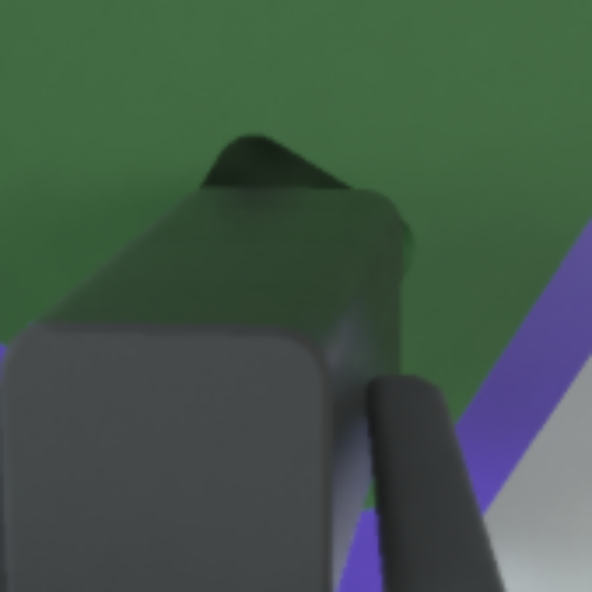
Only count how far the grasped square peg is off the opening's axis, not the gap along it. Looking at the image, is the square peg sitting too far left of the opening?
No

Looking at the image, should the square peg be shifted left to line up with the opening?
Yes

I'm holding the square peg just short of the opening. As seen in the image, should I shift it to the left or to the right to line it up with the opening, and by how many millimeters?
To the left, 0.8 mm

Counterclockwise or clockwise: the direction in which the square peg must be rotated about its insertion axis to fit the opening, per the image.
clockwise

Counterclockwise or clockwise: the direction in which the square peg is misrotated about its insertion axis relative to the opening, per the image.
counterclockwise

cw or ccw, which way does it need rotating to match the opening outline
cw

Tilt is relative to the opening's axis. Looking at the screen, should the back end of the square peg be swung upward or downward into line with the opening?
downward

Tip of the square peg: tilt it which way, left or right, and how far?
7° to the left
